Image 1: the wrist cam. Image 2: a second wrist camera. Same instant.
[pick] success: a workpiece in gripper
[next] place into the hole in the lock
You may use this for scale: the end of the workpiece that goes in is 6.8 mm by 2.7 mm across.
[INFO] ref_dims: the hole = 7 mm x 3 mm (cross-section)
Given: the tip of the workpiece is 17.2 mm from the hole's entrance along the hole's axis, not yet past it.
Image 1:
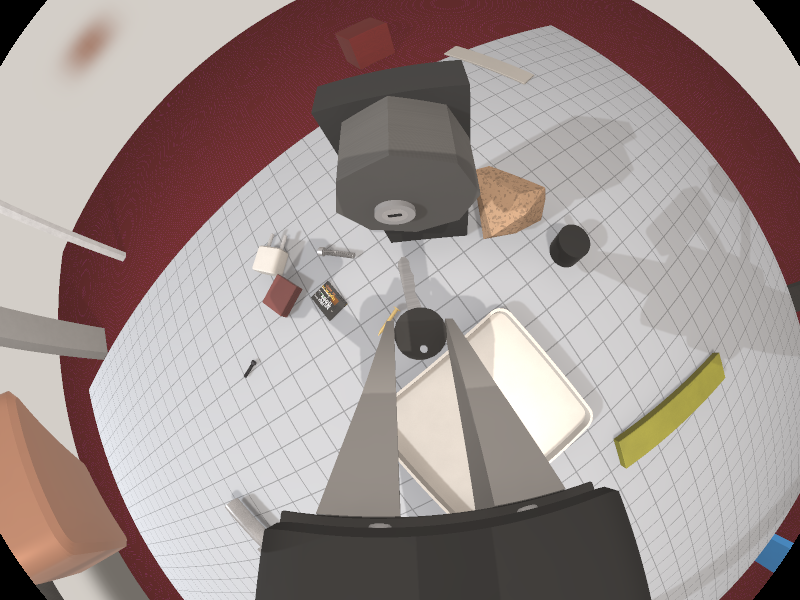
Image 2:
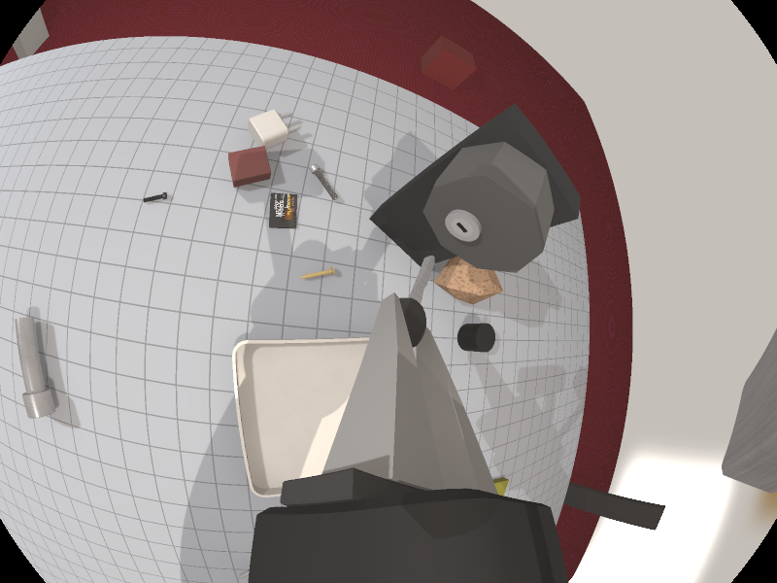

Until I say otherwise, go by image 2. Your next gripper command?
Swing the workpiece's rear end 10 degrees left and 3 degrees towards the camera, pivoting on its leading end. Roll it 12 degrees counterclockwise, as seen from its rear end. Move the workpiece 6 mm right and 14 mm towards the camera. Then slide it straight in.
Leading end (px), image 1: (403, 257)
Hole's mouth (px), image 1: (394, 215)
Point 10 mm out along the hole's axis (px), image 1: (395, 233)
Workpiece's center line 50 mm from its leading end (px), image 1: (424, 352)
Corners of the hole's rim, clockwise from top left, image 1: (387, 215), (401, 213), (402, 215), (388, 217)
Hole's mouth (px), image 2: (462, 227)
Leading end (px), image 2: (431, 256)
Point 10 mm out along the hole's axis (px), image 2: (454, 240)
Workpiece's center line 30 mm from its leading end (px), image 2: (413, 304)
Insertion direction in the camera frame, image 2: [0.52, -0.77, 0.37]
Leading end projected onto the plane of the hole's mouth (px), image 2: (444, 235)
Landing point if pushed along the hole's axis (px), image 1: (401, 228)
